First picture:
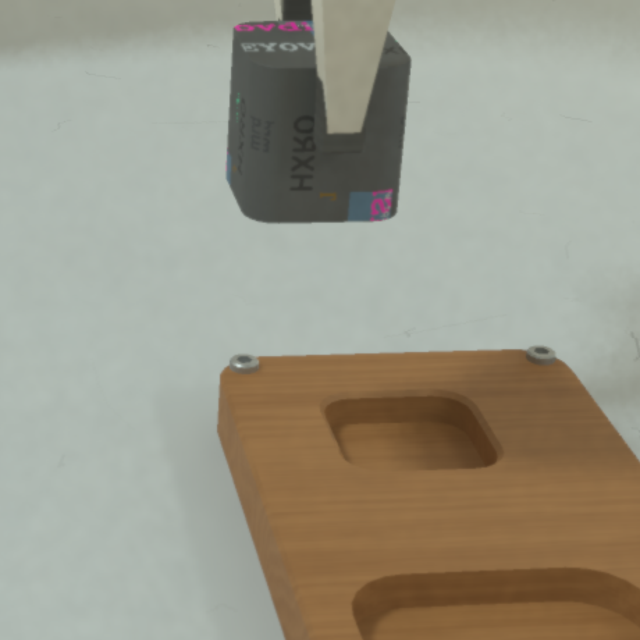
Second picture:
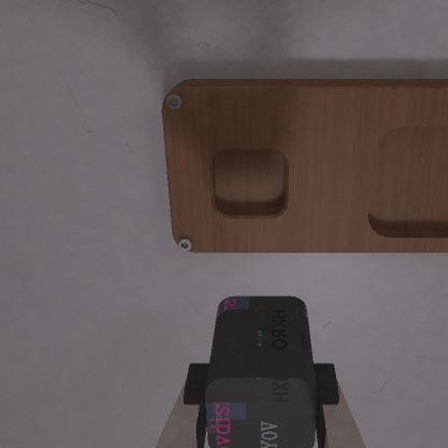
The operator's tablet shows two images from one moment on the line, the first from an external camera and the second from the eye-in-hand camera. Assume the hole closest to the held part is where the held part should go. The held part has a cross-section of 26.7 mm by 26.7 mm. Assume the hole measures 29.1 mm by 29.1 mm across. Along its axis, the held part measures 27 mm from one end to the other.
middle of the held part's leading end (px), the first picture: (309, 193)
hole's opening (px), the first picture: (409, 428)
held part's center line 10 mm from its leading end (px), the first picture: (313, 139)
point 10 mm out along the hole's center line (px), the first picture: (414, 381)
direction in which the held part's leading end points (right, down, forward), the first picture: [-0.02, 0.91, 0.42]
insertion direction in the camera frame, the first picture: [-0.02, 0.91, 0.42]
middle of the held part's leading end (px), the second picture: (262, 331)
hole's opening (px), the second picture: (249, 184)
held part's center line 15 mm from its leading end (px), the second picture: (261, 375)
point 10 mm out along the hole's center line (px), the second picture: (248, 196)
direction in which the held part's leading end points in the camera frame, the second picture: [0.00, -0.33, 0.94]
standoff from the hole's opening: 50.5 mm
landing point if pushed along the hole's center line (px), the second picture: (263, 236)
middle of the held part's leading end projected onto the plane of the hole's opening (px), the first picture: (290, 447)
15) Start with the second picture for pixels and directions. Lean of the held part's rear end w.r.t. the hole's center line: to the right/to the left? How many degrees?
0°
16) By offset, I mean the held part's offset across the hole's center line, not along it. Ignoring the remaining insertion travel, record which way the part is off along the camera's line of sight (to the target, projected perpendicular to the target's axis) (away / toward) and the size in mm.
Away, 23.7 mm
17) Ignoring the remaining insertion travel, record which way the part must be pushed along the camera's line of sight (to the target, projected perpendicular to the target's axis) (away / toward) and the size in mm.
Toward, 23.7 mm
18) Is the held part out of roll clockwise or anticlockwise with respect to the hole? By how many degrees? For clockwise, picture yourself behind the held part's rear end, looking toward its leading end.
0°
